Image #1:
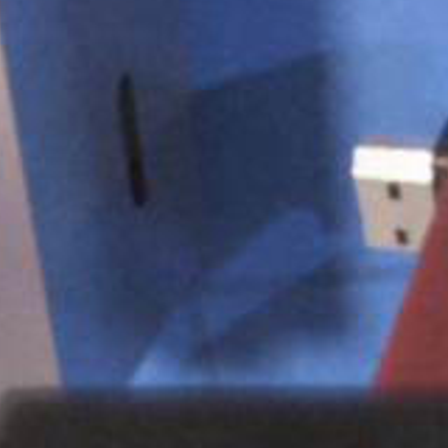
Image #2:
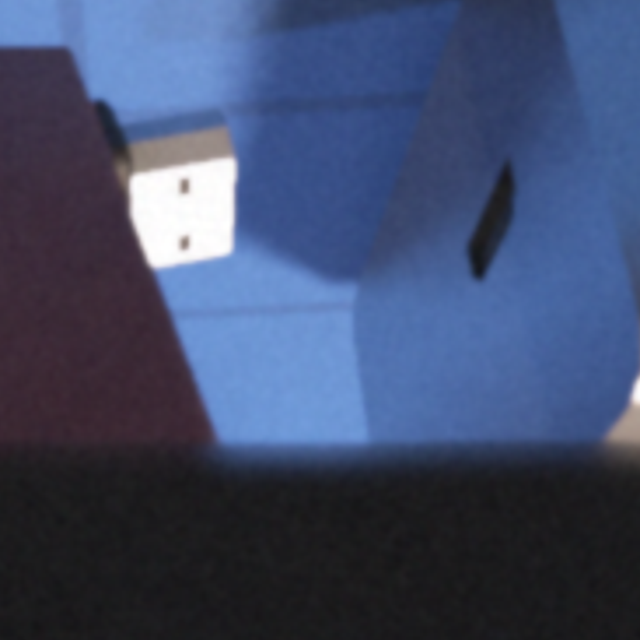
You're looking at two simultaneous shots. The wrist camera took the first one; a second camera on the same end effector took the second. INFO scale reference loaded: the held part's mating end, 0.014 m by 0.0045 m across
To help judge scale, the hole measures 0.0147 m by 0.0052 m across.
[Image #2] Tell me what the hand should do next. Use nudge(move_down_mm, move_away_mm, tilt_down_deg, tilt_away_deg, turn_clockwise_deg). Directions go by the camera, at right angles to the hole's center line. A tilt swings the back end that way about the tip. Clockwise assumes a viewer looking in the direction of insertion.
nudge(3.3, 5.3, -10, 7, 17)
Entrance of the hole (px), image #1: (131, 143)
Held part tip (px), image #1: (365, 198)
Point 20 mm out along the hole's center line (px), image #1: (322, 142)
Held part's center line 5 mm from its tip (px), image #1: (410, 201)
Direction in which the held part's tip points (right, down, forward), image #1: [-0.98, -0.08, 0.19]
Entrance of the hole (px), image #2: (491, 227)
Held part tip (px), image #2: (225, 189)
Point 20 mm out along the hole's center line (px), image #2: (265, 228)
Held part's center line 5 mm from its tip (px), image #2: (168, 200)
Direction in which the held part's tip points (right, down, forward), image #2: [0.98, -0.18, 0.12]
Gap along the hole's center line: 24.3 mm
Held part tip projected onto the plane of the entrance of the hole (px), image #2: (511, 188)
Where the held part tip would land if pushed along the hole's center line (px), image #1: (138, 199)
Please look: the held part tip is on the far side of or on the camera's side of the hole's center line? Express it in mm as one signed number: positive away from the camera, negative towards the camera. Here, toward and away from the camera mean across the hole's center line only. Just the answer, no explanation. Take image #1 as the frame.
2.1
